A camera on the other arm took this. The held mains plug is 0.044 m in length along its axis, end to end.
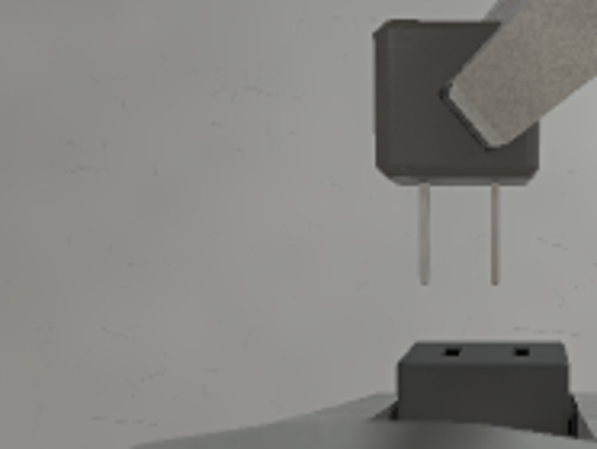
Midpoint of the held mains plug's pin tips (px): [460, 284]
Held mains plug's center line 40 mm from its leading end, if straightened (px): [457, 57]
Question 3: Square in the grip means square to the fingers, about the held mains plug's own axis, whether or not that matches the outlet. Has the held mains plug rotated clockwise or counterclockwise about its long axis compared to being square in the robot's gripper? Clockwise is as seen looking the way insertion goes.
Clockwise
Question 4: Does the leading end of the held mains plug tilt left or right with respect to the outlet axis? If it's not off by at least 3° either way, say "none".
none
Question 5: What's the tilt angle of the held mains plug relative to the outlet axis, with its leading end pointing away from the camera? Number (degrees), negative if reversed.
-3
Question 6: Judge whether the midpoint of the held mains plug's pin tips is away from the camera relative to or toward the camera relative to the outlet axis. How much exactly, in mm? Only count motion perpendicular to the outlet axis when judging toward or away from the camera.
Can't tell exactly from this view: probably between 8.0 mm toward and 5.0 mm away. A closer look or another angle would help.
